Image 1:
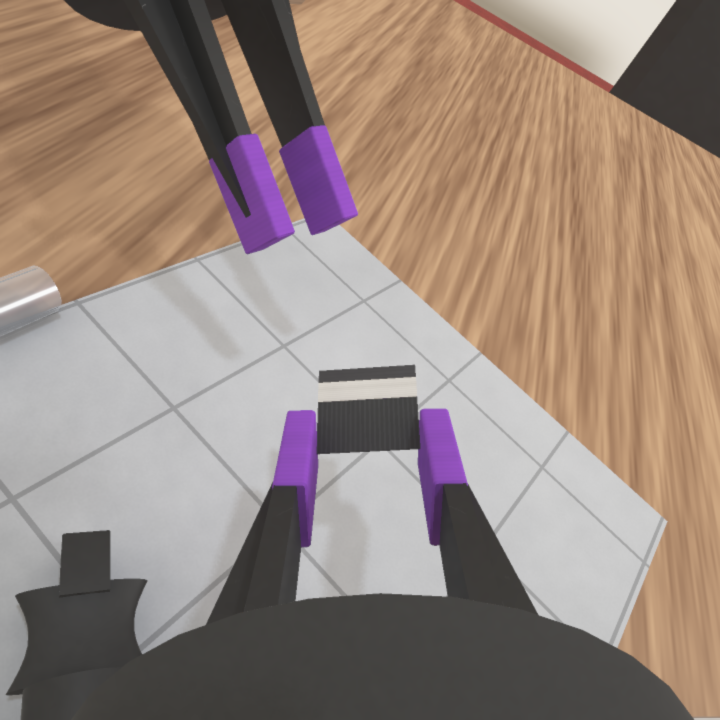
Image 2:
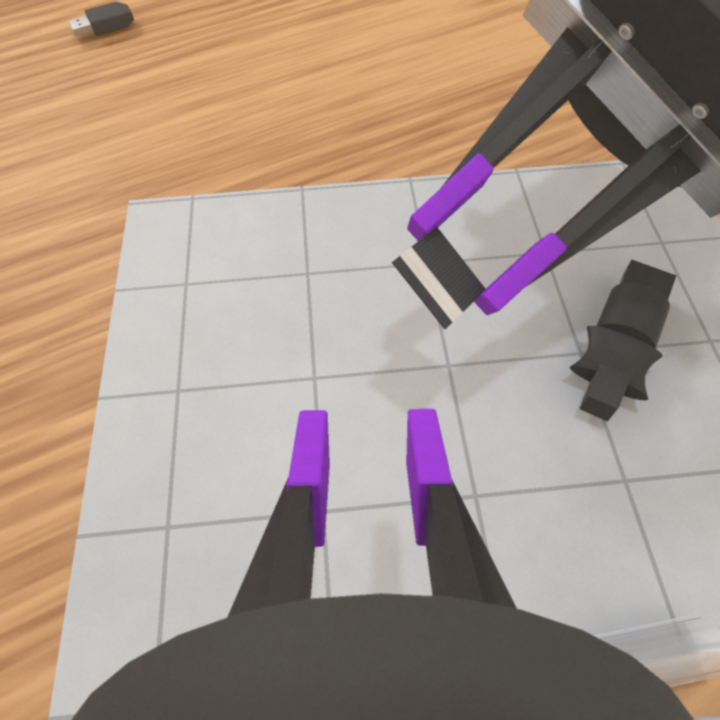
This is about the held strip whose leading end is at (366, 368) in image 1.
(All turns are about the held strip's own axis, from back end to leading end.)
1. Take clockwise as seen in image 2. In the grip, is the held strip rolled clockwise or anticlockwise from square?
clockwise

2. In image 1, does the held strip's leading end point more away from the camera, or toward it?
away
